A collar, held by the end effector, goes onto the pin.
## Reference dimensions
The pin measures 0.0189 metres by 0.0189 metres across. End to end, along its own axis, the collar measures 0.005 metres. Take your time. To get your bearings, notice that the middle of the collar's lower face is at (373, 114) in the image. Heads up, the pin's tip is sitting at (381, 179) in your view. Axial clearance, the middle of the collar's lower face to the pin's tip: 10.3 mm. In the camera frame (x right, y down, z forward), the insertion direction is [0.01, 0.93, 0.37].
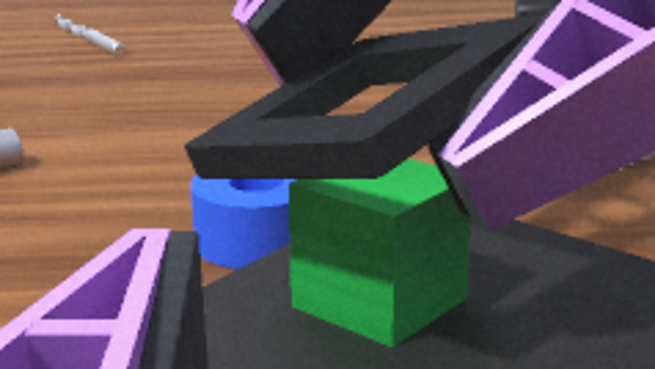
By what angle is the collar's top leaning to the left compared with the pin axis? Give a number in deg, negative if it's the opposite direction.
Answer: 20
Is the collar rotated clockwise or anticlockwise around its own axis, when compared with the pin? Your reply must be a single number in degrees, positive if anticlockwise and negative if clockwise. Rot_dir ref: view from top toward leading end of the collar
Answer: -6
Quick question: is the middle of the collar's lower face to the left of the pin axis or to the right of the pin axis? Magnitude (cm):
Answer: 0.1 cm left
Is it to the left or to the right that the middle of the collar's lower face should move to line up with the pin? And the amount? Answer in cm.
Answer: 0.1 cm right
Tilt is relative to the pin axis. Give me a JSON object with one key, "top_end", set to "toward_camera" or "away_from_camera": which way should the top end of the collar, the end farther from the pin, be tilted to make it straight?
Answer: {"top_end": "toward_camera"}
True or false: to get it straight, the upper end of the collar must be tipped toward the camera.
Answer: True
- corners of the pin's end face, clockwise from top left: (288, 183), (369, 147), (472, 175), (394, 216)
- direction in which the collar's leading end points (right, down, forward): [0.35, 0.88, 0.31]
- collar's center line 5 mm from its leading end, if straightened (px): (373, 80)
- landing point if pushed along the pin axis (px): (373, 183)
